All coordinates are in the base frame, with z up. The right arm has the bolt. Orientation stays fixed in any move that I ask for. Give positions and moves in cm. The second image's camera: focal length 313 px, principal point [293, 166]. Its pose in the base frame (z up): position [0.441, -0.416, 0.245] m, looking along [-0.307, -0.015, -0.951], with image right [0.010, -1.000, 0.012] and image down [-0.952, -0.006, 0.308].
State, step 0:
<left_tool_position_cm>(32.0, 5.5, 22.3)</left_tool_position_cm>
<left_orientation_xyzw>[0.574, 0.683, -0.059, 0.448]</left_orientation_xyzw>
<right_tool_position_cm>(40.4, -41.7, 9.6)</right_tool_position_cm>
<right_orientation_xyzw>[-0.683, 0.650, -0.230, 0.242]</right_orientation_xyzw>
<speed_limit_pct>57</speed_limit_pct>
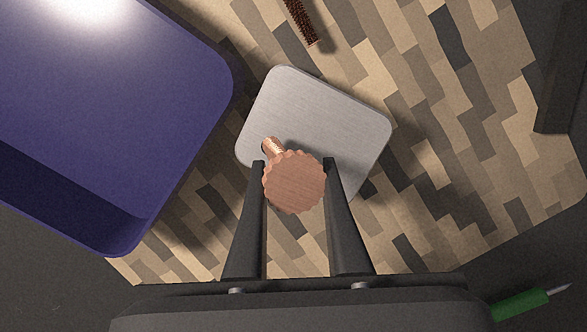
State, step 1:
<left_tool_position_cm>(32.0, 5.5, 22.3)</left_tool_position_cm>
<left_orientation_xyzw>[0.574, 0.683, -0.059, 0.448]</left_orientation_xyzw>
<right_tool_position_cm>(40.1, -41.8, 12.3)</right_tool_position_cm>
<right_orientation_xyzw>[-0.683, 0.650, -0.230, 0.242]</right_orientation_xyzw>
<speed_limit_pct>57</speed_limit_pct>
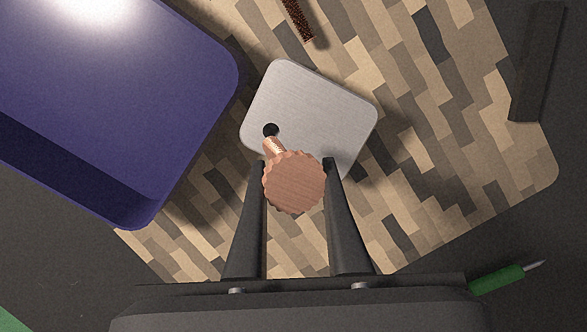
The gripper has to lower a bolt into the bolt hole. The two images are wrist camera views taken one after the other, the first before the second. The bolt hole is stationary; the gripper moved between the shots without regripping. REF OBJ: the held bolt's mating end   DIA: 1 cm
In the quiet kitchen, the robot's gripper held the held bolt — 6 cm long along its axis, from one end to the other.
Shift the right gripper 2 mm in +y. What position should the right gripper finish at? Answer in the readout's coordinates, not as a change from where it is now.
(40.1, -41.6, 12.3)
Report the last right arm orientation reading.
[-0.683, 0.650, -0.230, 0.242]
